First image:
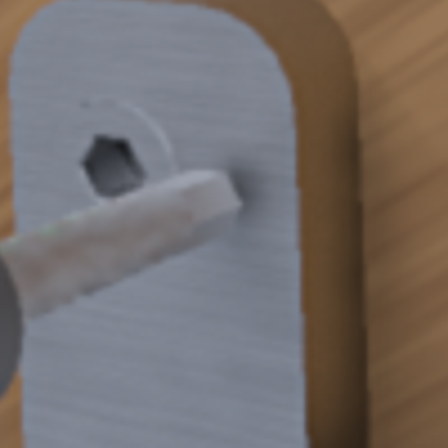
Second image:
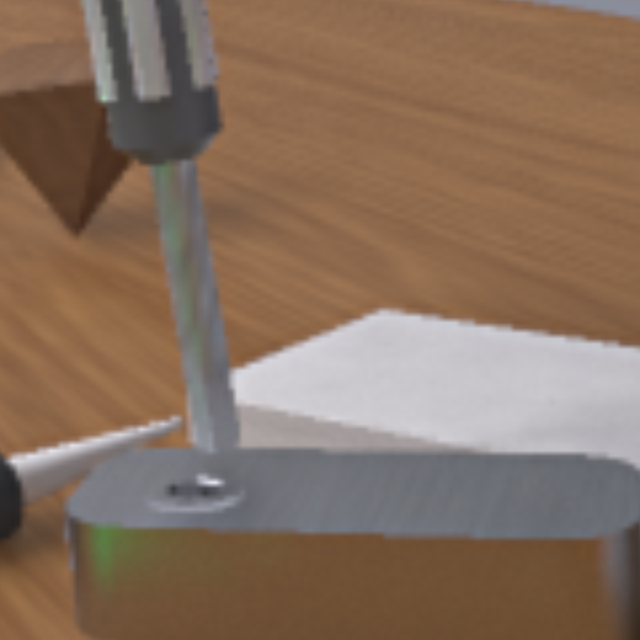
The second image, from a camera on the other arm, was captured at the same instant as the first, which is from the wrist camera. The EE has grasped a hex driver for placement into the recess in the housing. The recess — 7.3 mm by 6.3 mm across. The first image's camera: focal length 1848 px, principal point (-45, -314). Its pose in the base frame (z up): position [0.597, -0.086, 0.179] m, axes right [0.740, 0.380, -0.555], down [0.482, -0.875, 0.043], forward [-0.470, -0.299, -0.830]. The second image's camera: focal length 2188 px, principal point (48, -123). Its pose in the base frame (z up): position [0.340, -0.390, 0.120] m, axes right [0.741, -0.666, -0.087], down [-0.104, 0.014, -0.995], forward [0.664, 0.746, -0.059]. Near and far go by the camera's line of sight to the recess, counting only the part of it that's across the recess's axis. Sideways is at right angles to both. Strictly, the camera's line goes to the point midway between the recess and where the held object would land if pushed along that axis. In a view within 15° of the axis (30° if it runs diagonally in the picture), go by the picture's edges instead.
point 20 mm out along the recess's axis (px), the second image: (181, 344)
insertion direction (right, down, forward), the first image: [0.56, -0.04, 0.83]
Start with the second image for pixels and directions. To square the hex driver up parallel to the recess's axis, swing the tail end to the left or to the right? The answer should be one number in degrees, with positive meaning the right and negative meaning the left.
5
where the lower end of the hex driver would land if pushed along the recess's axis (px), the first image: (220, 195)
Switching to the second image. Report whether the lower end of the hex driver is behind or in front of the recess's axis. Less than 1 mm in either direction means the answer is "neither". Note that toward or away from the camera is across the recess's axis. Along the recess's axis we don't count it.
behind
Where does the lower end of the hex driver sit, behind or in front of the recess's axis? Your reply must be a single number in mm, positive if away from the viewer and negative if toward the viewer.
11.4
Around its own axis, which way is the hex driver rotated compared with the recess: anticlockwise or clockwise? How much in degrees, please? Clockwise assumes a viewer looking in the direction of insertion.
anticlockwise, 2°
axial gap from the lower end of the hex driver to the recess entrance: 1.7 mm
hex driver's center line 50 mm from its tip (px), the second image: (161, 102)
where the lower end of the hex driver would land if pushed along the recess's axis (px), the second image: (221, 458)
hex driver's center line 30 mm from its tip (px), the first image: (44, 269)
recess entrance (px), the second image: (193, 487)
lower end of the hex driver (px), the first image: (212, 200)
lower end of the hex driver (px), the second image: (220, 446)
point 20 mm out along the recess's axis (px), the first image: (5, 226)
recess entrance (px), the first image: (111, 170)
